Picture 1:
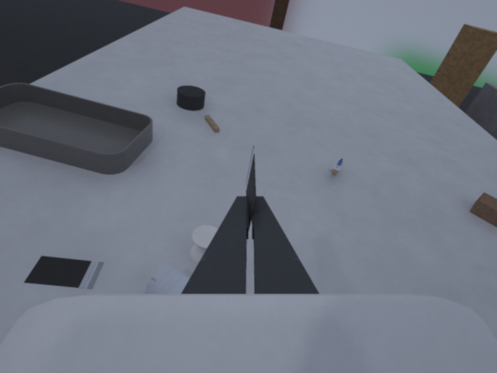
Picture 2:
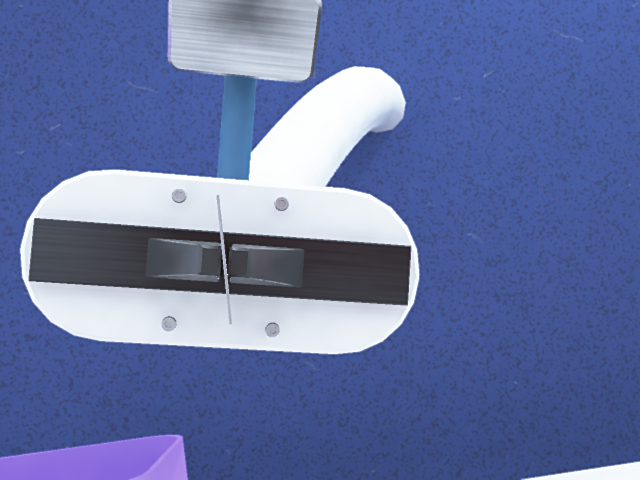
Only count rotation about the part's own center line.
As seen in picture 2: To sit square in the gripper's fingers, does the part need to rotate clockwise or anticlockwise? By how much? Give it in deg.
10 degrees clockwise
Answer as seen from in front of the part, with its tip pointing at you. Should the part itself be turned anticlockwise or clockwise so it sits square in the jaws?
Clockwise
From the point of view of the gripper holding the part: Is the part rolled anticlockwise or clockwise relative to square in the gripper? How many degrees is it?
10 degrees clockwise
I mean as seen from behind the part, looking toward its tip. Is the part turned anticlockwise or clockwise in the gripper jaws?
Clockwise
